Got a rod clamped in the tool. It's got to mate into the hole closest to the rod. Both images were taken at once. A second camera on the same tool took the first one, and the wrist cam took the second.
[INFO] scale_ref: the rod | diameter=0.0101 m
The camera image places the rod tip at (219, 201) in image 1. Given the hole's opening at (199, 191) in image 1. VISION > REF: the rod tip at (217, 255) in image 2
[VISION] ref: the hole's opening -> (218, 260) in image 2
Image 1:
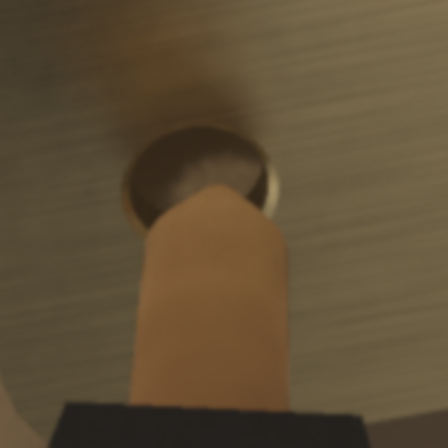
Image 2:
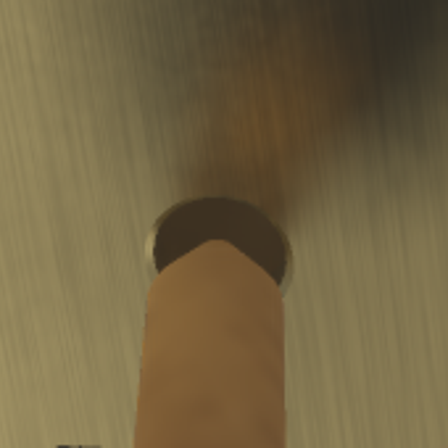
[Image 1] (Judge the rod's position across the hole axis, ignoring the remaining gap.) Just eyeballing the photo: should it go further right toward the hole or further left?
It should go further left.
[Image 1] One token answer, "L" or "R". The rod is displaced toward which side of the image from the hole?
R
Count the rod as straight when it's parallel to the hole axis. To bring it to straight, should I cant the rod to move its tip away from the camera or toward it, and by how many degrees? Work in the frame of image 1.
Tip away from the camera, 3.7°
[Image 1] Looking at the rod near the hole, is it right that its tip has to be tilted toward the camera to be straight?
No
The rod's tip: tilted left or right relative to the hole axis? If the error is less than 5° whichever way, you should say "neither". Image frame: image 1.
right
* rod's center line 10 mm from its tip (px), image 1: (214, 294)
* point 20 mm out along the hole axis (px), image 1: (224, 370)
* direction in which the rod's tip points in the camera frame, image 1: [0.08, -0.42, 0.90]
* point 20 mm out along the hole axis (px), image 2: (188, 421)
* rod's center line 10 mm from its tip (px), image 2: (213, 344)
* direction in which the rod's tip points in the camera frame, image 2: [0.08, -0.42, 0.90]
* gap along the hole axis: 1.3 mm
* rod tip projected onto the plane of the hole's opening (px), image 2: (219, 246)
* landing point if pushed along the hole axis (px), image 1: (217, 191)
